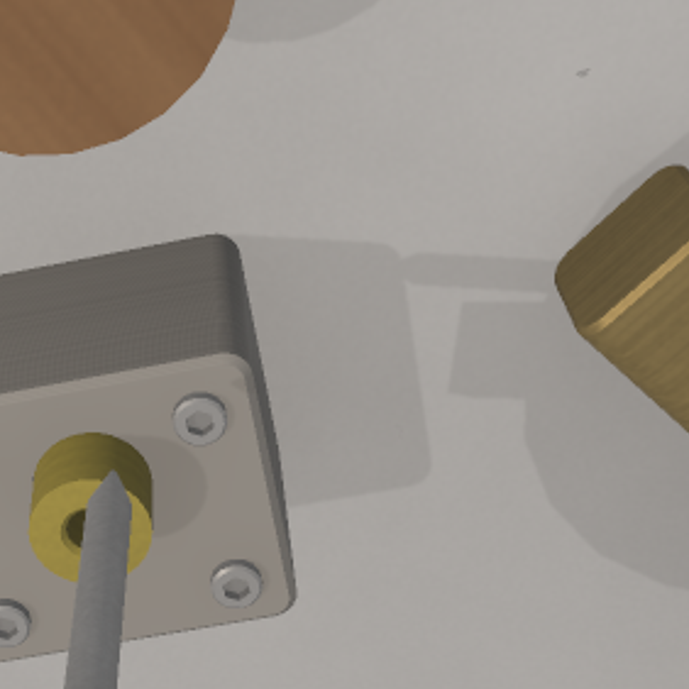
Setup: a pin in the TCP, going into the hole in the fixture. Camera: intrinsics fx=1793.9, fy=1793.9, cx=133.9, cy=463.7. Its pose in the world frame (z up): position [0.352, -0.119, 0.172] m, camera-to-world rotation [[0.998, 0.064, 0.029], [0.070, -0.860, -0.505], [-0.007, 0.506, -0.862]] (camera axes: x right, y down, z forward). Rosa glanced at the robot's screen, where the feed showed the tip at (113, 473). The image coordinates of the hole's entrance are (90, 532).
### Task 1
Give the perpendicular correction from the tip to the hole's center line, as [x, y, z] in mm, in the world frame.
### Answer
[-1.5, -11.6, 0.0]
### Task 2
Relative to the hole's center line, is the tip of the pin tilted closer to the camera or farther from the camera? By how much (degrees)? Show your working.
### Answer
If it were straight, the pin would be seen about 31° from end-on
It's seen about 31° from end-on
Its rear end leans 31 - 31 = 0°
=> 0 deg
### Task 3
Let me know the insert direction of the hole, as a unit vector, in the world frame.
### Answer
[0.00, 0.00, -1.00]
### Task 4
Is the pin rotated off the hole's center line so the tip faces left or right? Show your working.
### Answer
Tip at (113, 473)
20 mm back along its center line: (98, 613)
If it were straight, that would be at (108, 613)
The difference has a component of 10.0 px left
At about 13.77 px/mm, that's 10.0 / 13.77 = 0.7 mm
Its rear end leans asin(0.7 / 20) = 2° that way, so its tip points right
=> right
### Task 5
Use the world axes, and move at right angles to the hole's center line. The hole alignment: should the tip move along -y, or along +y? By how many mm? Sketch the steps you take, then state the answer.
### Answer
Move right ≈ -1.7 mm, along [1.00, 0.02, 0.00]
Move farther from the camera ≈ 11.6 mm, along [0.02, -1.00, 0.00]
y: -1.7 × 0.02 + 11.6 × -1.0 = -11.6 mm
=> -y, 11.6 mm
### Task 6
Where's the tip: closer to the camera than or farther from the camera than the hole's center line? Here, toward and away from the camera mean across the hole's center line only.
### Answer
closer
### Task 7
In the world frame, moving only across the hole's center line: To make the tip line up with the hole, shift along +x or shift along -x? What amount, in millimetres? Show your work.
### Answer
Move right ≈ -1.7 mm, along [1.00, 0.02, 0.00]
Move farther from the camera ≈ 11.6 mm, along [0.02, -1.00, 0.00]
x: -1.7 × 1.0 + 11.6 × 0.02 = -1.5 mm
=> -x, 1.5 mm
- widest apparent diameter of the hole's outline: 48 px
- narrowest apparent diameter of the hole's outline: 40 px
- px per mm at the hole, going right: 11.1
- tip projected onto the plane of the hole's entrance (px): (115, 421)
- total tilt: 2 deg
